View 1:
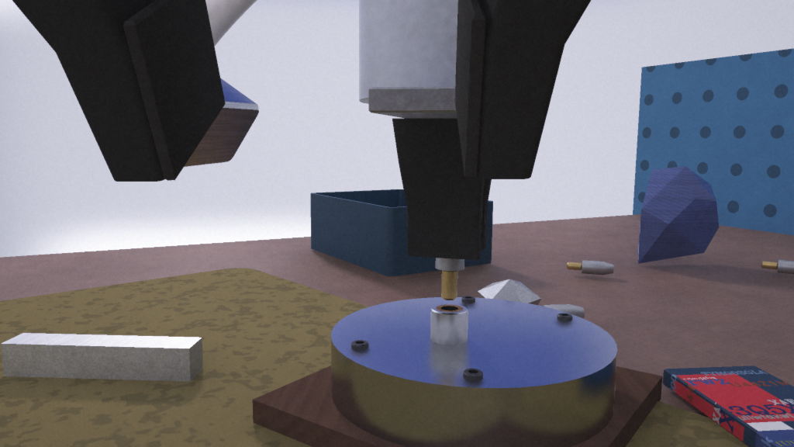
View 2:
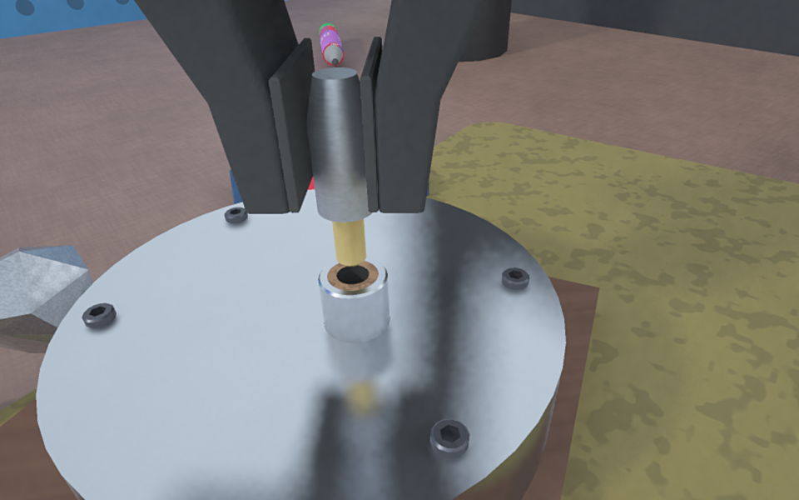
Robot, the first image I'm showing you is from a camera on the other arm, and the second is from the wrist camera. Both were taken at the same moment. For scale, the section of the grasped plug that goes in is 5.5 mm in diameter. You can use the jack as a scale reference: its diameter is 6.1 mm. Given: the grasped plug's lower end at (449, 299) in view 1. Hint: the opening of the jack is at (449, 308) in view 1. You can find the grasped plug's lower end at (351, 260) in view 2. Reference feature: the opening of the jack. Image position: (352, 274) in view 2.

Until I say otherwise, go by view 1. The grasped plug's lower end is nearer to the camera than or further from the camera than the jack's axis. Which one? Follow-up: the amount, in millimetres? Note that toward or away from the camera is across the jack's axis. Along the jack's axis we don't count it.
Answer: 0.0 mm
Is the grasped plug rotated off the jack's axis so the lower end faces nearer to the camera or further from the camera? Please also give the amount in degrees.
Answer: 0 degrees
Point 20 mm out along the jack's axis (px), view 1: (450, 251)
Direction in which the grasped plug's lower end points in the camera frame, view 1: [-0.01, 0.99, 0.14]
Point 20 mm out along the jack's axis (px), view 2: (343, 176)
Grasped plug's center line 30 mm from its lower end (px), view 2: (336, 95)
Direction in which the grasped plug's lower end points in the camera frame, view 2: [0.02, 0.83, 0.56]
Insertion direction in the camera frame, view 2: [0.02, 0.83, 0.56]
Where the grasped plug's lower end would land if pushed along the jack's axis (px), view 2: (353, 275)
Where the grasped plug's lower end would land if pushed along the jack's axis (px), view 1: (449, 308)
